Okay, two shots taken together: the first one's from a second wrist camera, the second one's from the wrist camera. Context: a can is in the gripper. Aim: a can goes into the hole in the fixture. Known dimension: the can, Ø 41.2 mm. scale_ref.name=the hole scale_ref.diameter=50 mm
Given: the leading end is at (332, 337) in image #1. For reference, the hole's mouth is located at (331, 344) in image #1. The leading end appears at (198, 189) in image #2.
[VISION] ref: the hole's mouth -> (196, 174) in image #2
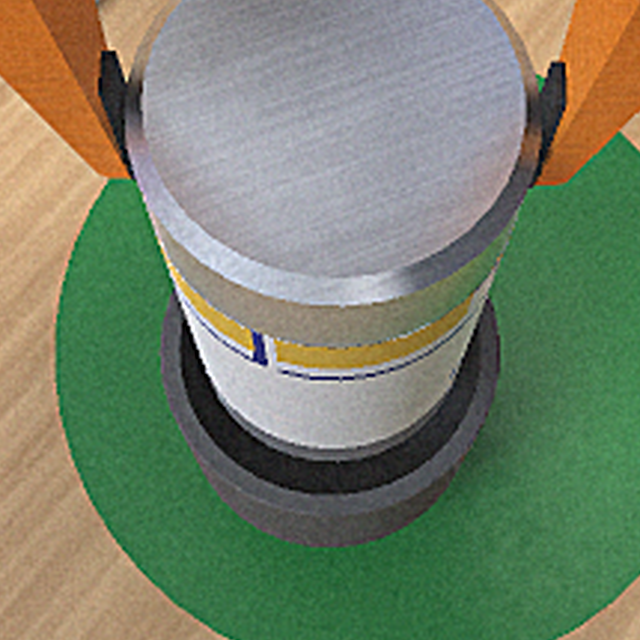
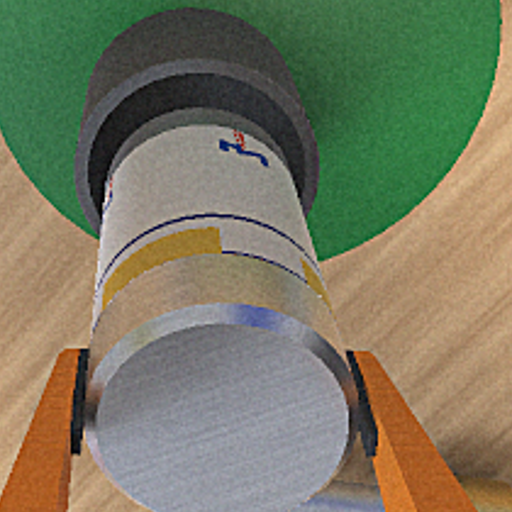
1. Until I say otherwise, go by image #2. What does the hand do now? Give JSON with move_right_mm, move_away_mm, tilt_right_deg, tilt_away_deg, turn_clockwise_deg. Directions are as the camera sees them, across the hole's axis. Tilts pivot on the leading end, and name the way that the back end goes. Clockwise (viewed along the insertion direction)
{"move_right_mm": -0.1, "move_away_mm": -0.6, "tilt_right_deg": 0, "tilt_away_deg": 0, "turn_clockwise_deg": 0}
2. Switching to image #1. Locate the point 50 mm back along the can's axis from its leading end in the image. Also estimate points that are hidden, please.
(334, 207)
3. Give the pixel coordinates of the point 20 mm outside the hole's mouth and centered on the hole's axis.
(331, 304)
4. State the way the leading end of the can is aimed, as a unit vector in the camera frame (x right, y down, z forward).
[-0.06, 0.30, 0.95]
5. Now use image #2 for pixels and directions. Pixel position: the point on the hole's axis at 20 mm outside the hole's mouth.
(200, 218)
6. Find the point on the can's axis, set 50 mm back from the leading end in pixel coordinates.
(211, 324)
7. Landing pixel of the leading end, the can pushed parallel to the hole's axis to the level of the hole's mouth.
(197, 176)
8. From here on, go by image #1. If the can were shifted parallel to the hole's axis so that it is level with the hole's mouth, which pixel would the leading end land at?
(332, 348)
